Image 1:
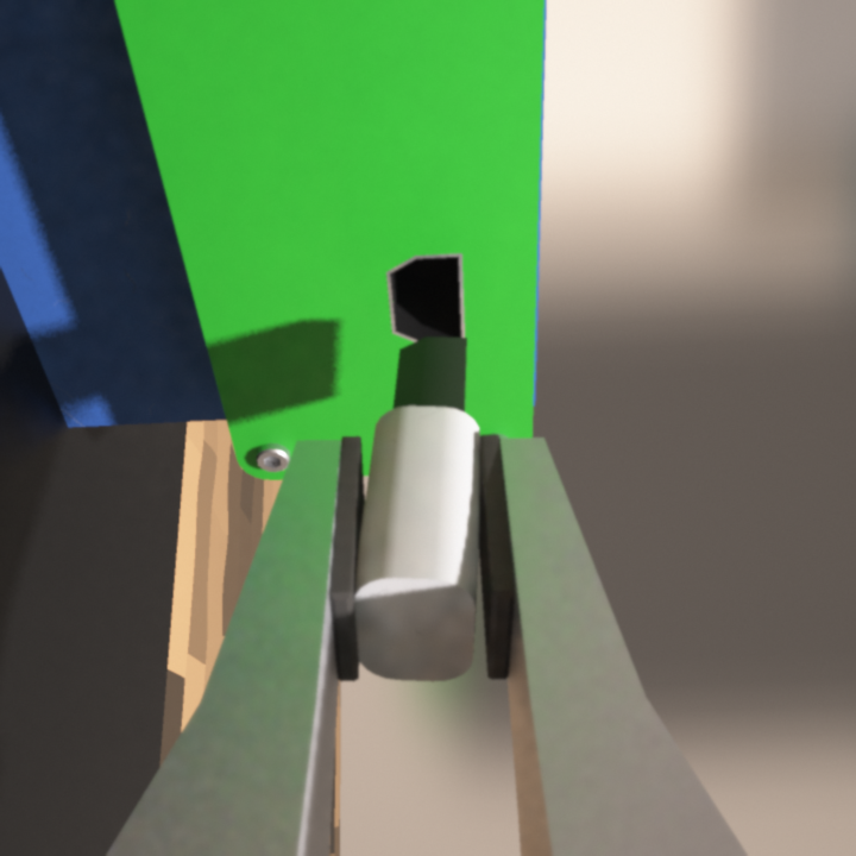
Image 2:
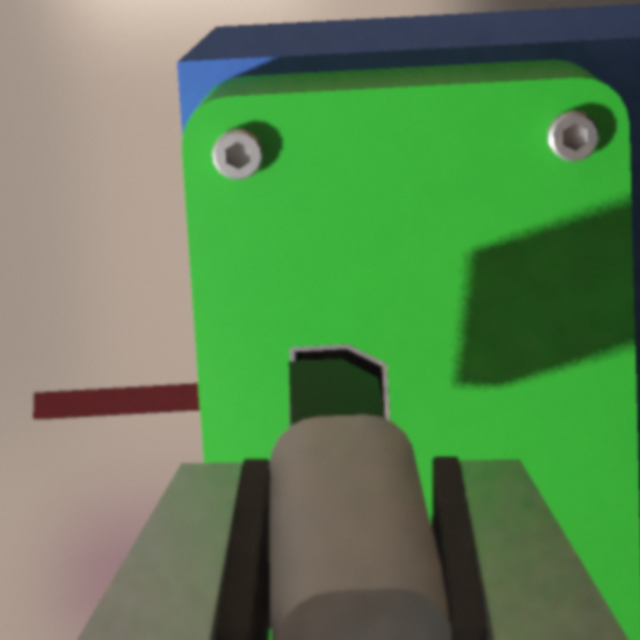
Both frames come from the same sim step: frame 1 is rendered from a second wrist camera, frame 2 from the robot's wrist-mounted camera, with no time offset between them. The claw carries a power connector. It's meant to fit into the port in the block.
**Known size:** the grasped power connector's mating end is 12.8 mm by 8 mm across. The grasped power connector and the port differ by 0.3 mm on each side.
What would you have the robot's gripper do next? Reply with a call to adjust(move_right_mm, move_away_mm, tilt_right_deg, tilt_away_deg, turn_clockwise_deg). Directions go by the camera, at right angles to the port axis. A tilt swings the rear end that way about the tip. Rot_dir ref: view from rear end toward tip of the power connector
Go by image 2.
adjust(0.8, 3.3, -4, -4, -3)
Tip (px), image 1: (433, 378)
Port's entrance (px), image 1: (426, 301)
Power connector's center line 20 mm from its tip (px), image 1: (424, 494)
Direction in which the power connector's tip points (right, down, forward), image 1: [0.05, -0.65, 0.75]
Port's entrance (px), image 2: (341, 414)
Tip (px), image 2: (333, 424)
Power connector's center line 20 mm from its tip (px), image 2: (346, 542)
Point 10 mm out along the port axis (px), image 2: (341, 455)
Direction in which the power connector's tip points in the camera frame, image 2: [-0.08, -0.20, 0.98]
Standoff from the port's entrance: 10.9 mm
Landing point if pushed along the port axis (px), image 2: (334, 382)
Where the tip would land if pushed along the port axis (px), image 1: (431, 321)
